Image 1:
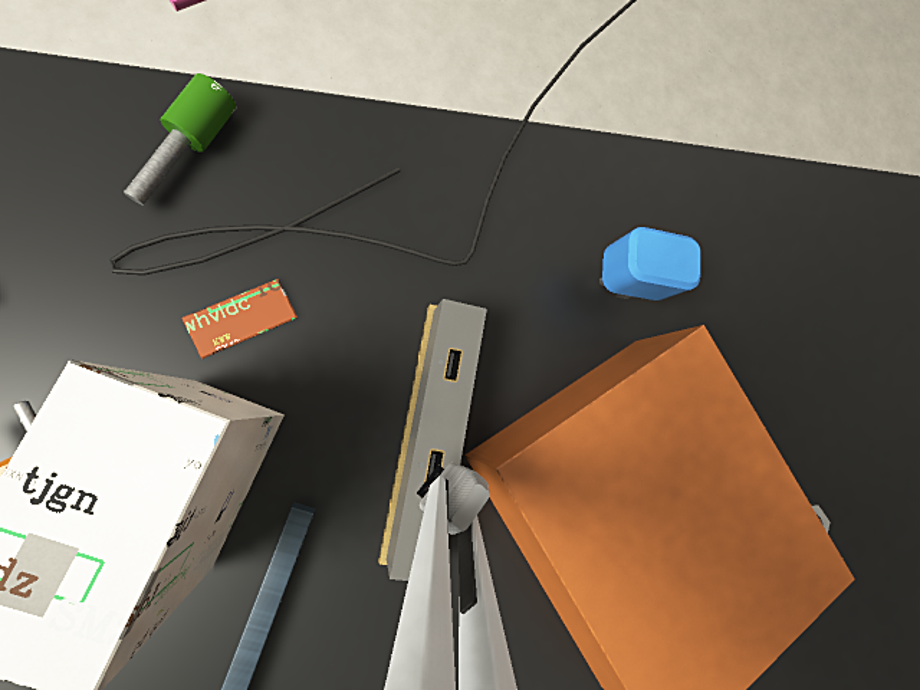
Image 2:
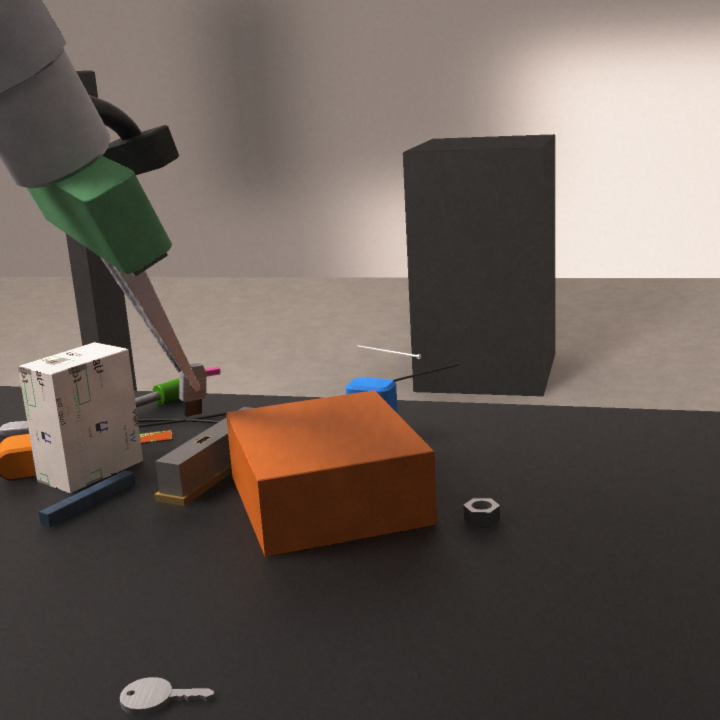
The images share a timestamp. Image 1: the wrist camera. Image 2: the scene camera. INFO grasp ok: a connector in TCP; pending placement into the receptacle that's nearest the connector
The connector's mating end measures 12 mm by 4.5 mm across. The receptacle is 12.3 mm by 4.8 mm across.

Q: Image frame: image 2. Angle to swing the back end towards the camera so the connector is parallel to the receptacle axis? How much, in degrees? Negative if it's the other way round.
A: -5
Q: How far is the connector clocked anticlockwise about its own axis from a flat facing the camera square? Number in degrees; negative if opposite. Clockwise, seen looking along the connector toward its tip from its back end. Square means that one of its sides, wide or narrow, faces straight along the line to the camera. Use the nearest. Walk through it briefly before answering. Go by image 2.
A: Across its tip, its midline runs from (184, 415) to (200, 412)
Square to the camera, that would run from (183, 414) to (201, 414)
So it's rolled about 26° anticlockwise
Answer: 26
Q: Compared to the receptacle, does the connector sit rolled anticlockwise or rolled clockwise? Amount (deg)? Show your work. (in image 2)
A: Across its tip, its midline runs from (184, 415) to (200, 412)
Matched to the receptacle, that would run from (187, 417) to (197, 411)
So it's rolled about 30° clockwise
Answer: Clockwise, 30 degrees
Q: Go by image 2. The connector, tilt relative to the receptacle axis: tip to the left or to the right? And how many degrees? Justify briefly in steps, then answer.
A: Tip at (192, 414)
30 mm back along its center line: (193, 373)
If it were straight, that would be at (188, 372)
The difference has a component of 5.1 px to the right
At about 1.5 px/mm, that's 5.1 / 1.5 = 3.4 mm
Its back end leans asin(3.4 / 30) = 7° that way, so its tip points to the left
Answer: Left, 7 degrees
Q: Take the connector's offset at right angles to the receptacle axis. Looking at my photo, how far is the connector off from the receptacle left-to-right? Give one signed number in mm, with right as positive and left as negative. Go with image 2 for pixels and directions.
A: -5.1 mm
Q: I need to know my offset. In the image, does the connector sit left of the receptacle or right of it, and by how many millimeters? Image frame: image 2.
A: Left of it, 5.1 mm
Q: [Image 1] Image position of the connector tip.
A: (431, 482)
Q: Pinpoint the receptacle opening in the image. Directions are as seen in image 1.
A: (434, 467)
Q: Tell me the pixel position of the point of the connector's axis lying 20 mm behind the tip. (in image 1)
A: (451, 494)
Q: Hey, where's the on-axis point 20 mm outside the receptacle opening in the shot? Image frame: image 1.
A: (444, 474)
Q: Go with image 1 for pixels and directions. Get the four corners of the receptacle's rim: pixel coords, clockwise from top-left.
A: (431, 450), (443, 452), (437, 484), (425, 482)
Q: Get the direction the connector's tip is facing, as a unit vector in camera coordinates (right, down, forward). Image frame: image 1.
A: [-0.35, 0.10, 0.93]
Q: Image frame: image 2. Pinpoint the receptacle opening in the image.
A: (203, 439)
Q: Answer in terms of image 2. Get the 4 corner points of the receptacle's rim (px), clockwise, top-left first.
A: (195, 442), (205, 436), (211, 437), (201, 443)
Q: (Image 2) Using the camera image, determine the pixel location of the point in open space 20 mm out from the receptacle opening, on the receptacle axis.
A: (200, 412)
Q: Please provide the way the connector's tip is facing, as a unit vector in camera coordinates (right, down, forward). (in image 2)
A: [-0.07, 0.93, 0.36]
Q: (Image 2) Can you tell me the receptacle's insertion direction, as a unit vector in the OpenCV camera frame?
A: [0.06, 0.95, 0.29]
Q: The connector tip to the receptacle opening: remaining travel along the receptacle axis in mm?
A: 19.9 mm
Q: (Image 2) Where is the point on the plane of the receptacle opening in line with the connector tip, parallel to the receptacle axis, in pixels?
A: (195, 441)
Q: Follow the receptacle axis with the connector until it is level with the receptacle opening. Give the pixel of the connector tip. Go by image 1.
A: (423, 474)
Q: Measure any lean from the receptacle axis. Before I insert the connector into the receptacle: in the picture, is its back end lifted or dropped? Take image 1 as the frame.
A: Dropped
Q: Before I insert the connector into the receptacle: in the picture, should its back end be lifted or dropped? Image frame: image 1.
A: Lifted
